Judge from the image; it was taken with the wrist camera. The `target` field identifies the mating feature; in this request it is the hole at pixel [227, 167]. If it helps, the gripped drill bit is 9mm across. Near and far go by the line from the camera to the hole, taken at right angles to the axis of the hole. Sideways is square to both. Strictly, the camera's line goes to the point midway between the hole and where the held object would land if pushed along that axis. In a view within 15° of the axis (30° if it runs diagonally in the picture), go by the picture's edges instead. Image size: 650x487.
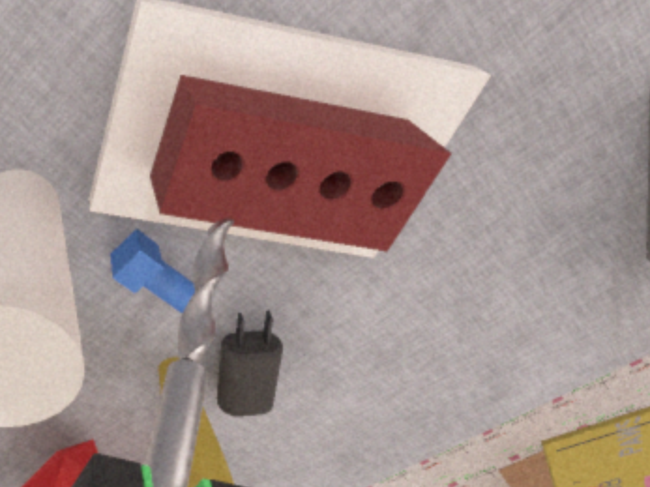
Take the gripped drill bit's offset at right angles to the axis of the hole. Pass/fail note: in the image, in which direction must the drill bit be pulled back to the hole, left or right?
Right

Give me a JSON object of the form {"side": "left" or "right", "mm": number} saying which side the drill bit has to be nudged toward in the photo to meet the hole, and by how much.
{"side": "right", "mm": 9}

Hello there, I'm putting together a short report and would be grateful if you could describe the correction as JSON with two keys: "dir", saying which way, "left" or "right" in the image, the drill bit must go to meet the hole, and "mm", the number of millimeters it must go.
{"dir": "right", "mm": 9}

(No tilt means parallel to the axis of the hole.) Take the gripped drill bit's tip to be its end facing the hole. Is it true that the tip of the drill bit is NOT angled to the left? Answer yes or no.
yes

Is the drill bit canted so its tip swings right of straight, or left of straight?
Right
